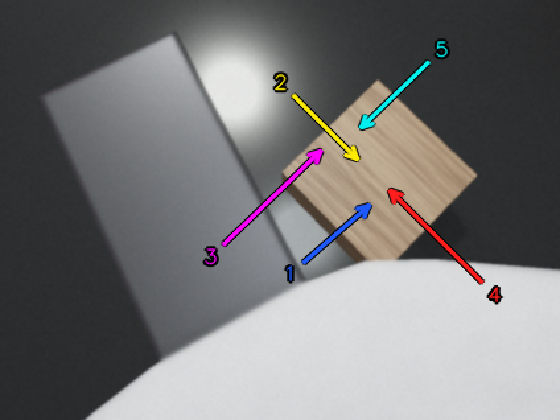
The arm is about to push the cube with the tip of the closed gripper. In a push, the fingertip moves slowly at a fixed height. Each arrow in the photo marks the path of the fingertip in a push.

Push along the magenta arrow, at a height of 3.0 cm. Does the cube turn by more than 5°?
Yes.
